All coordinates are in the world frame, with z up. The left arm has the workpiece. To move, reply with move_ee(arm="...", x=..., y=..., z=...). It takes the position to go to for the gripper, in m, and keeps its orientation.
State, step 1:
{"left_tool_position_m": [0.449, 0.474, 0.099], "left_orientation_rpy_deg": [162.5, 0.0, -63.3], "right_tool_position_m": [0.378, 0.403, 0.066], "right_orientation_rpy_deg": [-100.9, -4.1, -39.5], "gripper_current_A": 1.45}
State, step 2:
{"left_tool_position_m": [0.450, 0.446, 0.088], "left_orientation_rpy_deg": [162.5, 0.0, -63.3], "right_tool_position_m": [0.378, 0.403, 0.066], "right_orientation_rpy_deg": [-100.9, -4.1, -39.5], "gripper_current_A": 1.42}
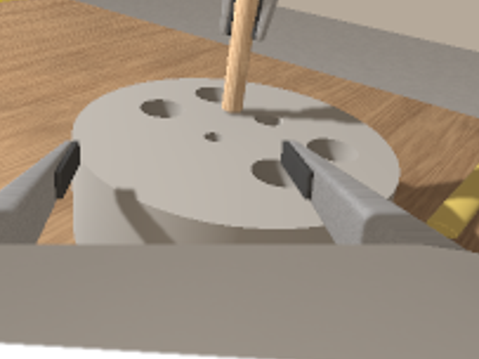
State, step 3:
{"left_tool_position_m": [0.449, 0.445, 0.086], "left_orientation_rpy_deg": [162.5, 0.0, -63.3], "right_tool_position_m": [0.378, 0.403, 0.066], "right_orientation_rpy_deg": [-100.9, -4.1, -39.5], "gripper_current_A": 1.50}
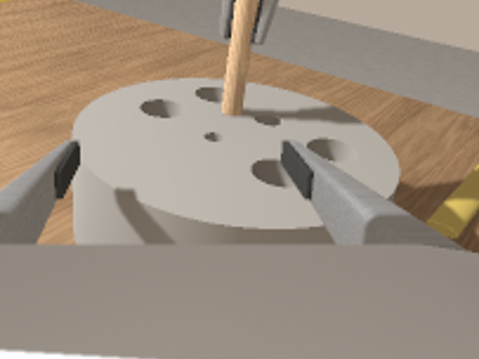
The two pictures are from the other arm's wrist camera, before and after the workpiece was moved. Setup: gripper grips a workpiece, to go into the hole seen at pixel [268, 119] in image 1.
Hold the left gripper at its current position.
move_ee(arm="left", x=0.449, y=0.445, z=0.086)
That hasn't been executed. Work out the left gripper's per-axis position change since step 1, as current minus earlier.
[0.000, -0.029, -0.013]
